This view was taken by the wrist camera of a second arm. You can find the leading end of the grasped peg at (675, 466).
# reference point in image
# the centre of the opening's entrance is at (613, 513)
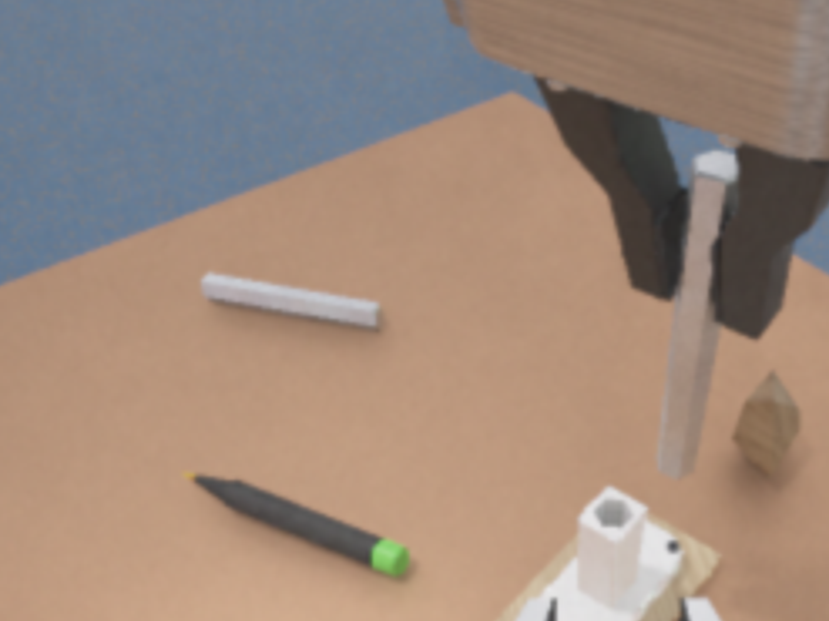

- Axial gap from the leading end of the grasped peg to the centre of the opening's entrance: 12 mm
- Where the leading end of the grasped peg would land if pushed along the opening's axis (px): (670, 491)
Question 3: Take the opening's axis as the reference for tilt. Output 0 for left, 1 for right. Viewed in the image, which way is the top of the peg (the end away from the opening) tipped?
0
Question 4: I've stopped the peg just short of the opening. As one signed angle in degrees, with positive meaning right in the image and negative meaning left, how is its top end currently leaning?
-2°
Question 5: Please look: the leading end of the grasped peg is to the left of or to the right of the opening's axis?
Right
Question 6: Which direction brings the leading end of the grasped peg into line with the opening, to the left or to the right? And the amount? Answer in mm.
17 mm left
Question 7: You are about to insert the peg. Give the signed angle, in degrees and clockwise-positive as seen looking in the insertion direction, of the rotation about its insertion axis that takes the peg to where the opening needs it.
-20°
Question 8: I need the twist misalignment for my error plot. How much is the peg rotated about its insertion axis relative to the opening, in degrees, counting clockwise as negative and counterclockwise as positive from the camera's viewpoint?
-20°
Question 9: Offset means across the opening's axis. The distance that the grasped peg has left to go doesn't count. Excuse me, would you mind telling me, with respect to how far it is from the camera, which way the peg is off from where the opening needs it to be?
Too far from the camera
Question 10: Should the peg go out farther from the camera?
No
